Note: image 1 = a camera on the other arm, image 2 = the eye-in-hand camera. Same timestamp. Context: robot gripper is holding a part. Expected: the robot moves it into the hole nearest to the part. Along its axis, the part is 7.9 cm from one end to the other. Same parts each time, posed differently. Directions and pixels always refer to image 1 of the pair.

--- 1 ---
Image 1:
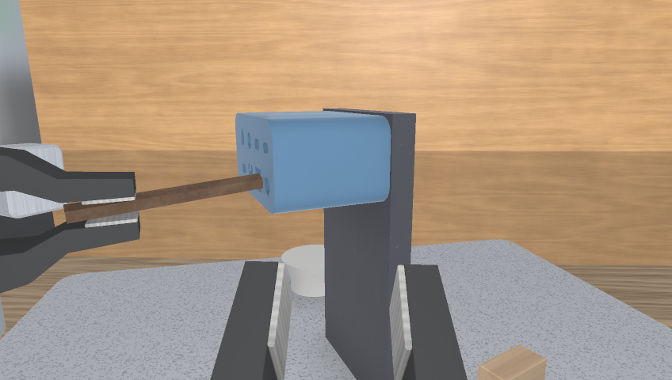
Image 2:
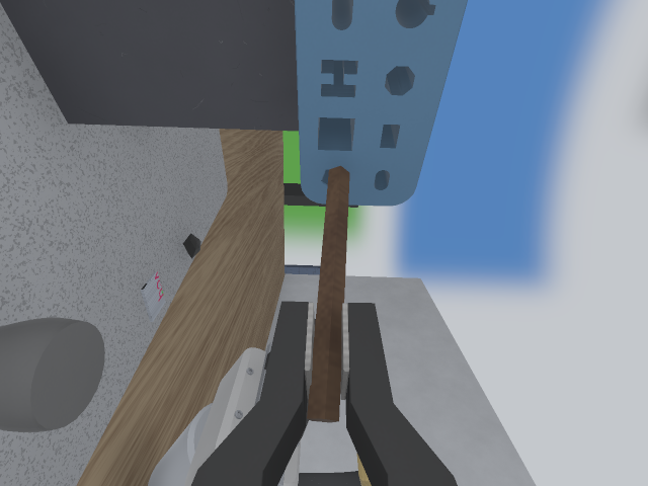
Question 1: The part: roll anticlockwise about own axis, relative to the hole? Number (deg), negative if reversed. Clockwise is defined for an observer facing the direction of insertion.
29
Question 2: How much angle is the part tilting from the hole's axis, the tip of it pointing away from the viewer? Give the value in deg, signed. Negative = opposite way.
10
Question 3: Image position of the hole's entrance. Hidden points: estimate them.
(267, 186)
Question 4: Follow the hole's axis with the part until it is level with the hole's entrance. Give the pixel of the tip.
(264, 181)
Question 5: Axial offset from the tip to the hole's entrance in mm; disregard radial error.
2 mm

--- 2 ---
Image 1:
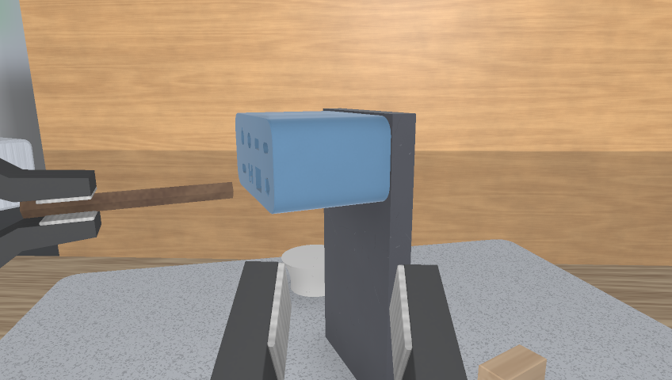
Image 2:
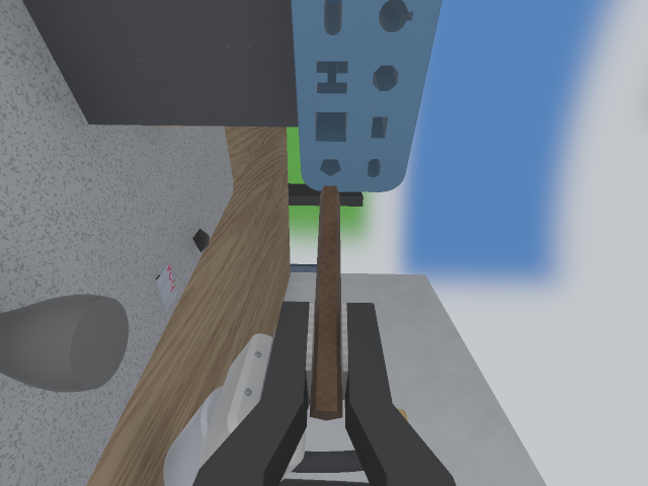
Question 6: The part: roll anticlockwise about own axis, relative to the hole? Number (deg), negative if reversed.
0
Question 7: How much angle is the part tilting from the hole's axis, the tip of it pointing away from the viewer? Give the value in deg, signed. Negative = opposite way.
0
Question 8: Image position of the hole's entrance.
(267, 186)
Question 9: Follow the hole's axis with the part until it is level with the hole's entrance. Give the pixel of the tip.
(267, 186)
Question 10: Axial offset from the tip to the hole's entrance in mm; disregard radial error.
16 mm

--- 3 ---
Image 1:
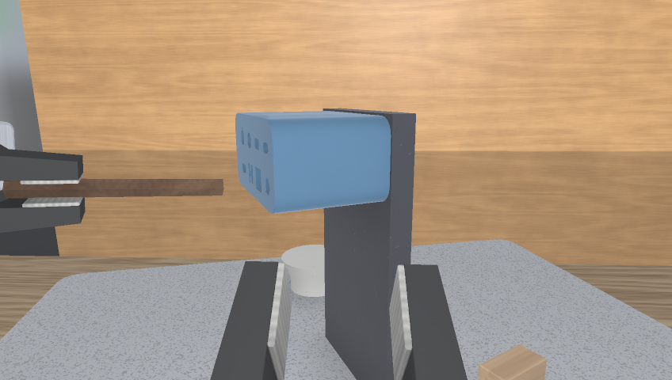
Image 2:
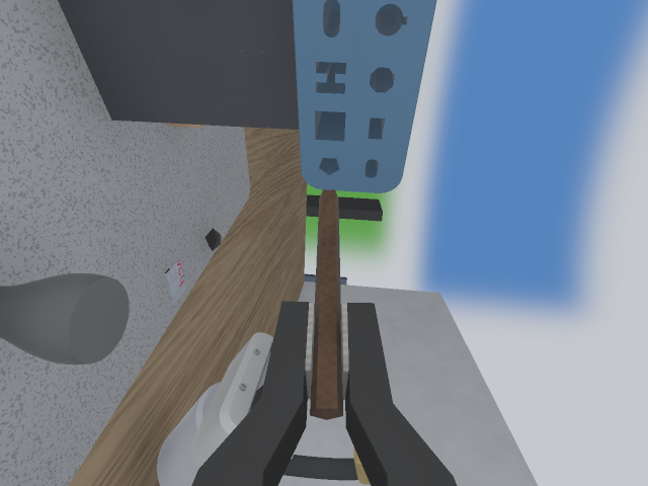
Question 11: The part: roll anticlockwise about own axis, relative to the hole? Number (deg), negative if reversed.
0
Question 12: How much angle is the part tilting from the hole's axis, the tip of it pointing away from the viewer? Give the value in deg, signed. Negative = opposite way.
1
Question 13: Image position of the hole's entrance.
(267, 186)
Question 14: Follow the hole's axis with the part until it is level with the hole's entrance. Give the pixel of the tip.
(267, 182)
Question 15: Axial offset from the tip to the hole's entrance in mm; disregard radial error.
20 mm
